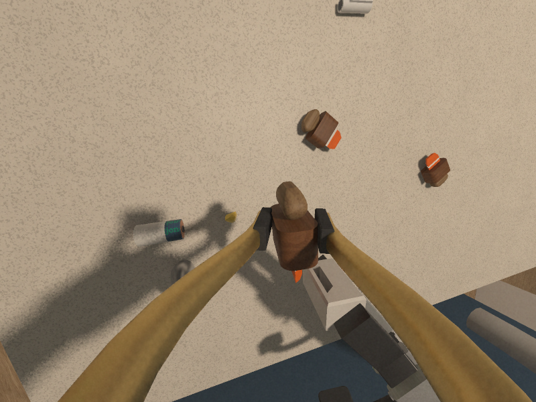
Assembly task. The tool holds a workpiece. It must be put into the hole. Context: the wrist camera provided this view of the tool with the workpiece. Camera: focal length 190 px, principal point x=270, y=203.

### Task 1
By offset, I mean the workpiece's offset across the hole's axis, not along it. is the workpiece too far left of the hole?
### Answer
yes
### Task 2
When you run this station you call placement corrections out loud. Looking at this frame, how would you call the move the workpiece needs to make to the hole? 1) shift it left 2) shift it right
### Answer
2
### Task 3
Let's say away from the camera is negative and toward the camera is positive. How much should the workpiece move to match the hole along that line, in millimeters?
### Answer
-8.5 mm
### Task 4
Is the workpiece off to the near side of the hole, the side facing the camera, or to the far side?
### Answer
near
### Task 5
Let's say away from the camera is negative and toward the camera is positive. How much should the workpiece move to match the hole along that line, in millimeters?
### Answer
-8.5 mm
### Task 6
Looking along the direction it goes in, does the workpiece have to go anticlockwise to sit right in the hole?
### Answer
Yes
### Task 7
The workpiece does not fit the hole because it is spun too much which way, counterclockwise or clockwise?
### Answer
clockwise
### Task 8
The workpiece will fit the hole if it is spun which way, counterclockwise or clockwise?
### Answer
counterclockwise
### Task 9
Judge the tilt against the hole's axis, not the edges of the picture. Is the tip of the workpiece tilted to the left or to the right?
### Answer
The tip is tilted to the right.
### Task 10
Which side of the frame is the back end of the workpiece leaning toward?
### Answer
Left
